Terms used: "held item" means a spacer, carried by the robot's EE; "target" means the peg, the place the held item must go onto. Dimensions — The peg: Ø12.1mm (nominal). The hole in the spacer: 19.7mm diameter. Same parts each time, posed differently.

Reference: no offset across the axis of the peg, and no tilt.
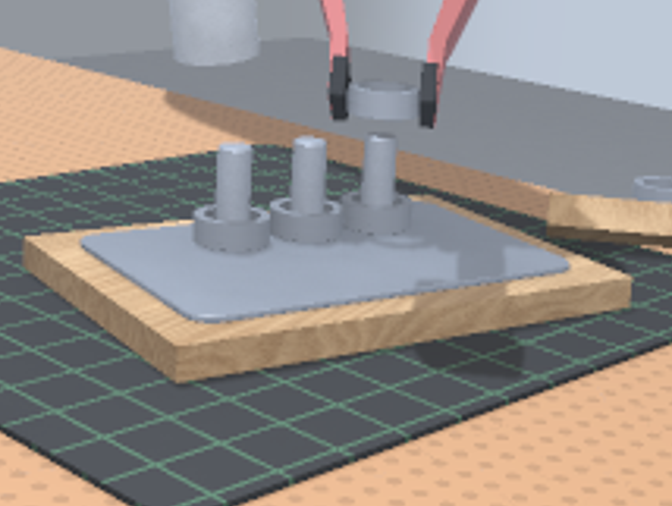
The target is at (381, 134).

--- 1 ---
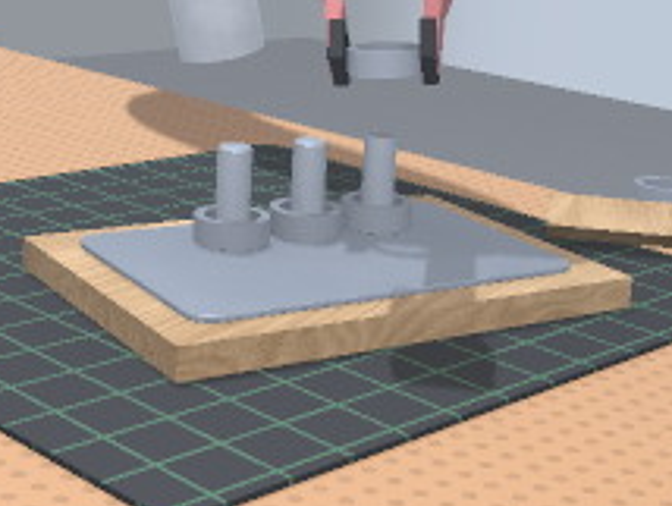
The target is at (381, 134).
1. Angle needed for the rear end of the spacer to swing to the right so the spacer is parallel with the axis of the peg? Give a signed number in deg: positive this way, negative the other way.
+5.5
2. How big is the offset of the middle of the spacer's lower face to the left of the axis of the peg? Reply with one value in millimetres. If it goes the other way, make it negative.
0
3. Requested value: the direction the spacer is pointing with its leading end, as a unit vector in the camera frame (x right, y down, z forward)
[0.03, 0.98, 0.20]

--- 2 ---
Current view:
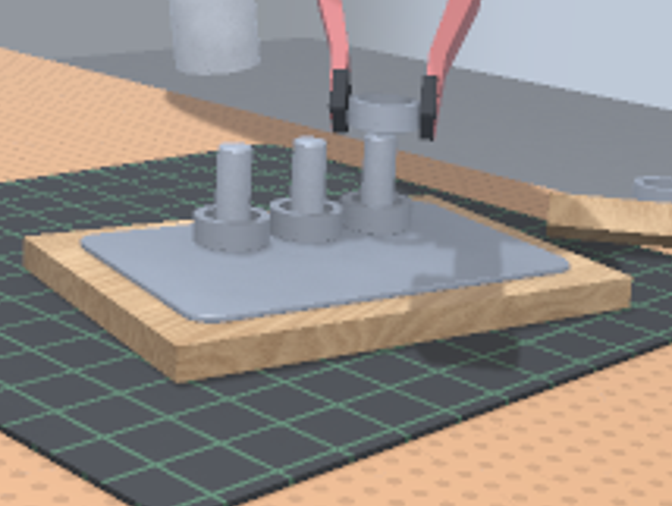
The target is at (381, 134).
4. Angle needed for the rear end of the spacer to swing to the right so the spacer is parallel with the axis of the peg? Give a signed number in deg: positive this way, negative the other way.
-0.2
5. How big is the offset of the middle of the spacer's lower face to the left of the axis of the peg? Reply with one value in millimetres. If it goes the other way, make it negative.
0
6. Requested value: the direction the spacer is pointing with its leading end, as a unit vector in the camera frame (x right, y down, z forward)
[-0.06, 0.97, 0.22]

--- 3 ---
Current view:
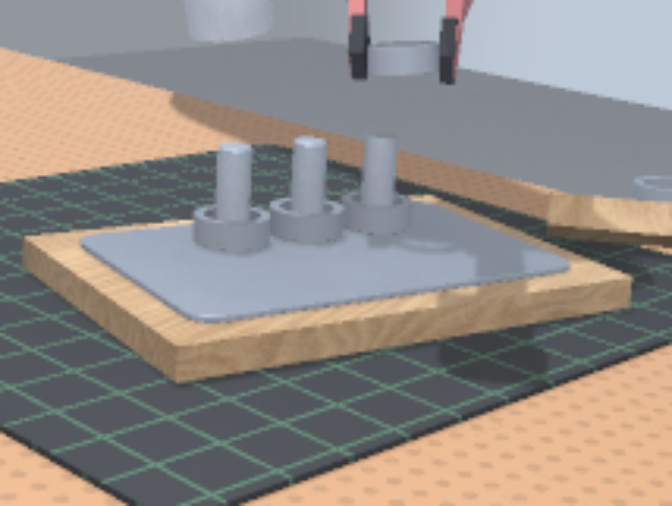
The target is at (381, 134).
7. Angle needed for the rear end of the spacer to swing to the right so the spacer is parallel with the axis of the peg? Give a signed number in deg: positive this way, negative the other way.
+6.9
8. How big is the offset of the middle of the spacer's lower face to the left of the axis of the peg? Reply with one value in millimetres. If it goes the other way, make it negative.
-7
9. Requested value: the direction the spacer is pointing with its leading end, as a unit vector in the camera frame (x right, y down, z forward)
[0.06, 0.98, 0.17]

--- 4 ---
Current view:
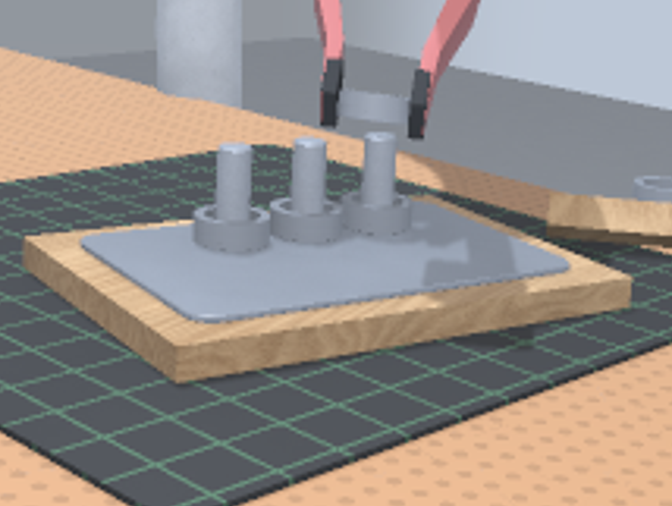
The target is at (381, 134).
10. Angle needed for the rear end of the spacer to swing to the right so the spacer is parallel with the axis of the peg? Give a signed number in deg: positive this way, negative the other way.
-4.0
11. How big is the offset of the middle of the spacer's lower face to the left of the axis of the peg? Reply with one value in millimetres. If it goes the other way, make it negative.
+4
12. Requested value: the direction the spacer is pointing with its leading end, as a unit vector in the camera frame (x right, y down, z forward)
[-0.13, 0.99, 0.06]

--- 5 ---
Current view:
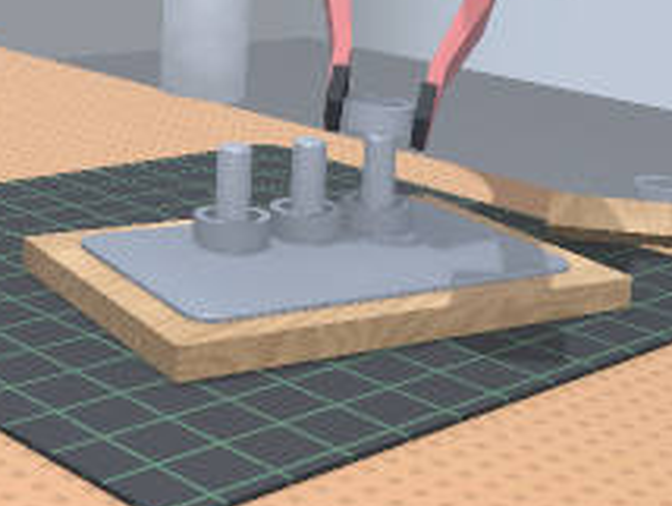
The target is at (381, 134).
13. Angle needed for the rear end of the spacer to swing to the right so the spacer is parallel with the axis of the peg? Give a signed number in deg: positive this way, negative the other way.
-3.3
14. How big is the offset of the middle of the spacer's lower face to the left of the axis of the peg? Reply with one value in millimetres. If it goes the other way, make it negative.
+2
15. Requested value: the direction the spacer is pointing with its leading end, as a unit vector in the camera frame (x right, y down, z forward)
[-0.12, 0.97, 0.19]

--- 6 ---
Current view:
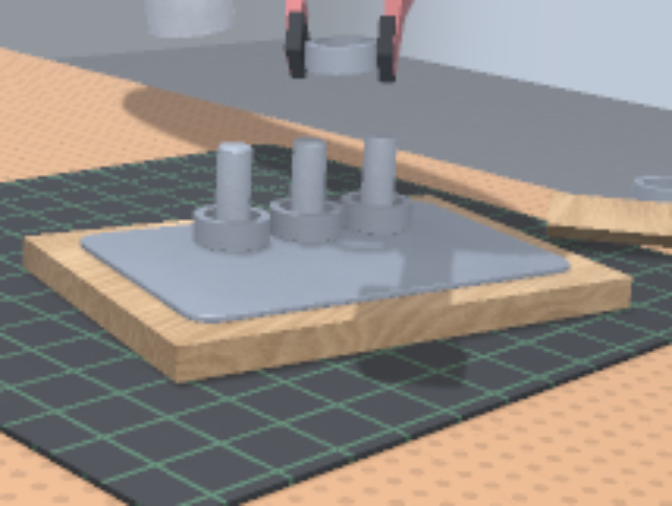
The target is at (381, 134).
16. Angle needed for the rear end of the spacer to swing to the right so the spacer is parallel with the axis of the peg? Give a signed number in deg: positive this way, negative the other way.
+5.4
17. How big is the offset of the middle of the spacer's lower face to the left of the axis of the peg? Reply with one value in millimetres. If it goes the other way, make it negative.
+16
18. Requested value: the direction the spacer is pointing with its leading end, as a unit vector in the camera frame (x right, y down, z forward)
[0.03, 0.97, 0.23]

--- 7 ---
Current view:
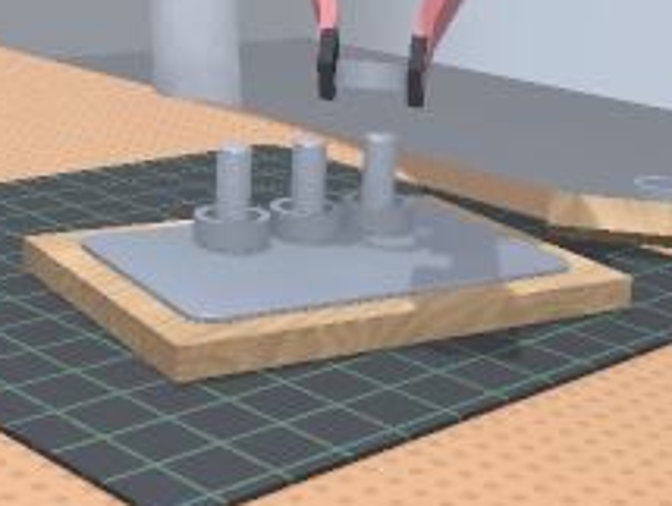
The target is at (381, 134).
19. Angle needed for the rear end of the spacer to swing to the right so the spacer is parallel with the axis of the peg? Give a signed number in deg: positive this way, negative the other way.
-1.2
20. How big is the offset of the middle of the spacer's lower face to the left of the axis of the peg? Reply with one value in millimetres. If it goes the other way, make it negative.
+5
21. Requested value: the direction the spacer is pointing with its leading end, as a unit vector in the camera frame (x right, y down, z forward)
[-0.09, 1.00, 0.04]
